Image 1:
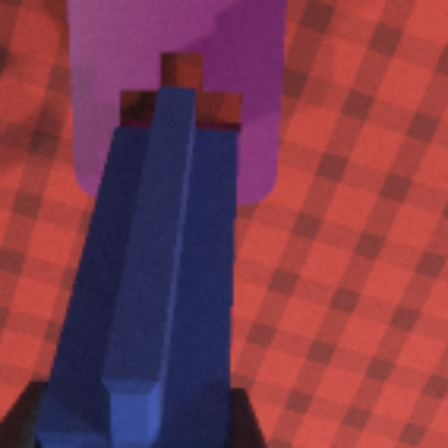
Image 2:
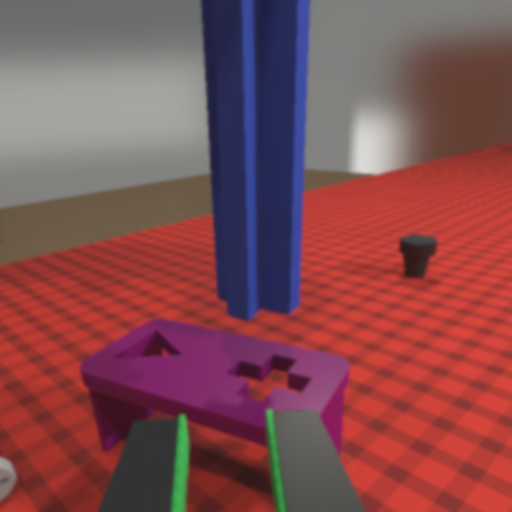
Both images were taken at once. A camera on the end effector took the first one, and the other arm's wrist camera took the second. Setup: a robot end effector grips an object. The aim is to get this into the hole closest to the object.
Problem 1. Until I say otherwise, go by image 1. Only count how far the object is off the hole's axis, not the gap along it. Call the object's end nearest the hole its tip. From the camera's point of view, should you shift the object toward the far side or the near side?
The far side
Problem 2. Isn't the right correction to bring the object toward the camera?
No
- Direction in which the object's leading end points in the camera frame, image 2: [0.02, 0.89, 0.45]
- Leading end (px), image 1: [177, 142]
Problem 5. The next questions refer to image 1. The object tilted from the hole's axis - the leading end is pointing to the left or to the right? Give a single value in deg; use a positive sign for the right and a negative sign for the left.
1.1
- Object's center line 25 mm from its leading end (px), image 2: [256, 223]
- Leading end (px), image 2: [257, 304]
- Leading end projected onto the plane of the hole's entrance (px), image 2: [260, 373]
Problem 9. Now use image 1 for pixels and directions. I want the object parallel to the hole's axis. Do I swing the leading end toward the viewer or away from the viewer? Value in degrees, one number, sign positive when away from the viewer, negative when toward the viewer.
2.6
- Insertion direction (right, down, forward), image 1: [-0.01, -0.48, 0.88]
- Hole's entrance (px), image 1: [180, 111]
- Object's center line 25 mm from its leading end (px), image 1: [168, 201]
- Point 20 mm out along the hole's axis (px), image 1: [177, 146]
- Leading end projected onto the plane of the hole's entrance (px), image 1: [181, 99]
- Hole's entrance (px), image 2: [268, 376]
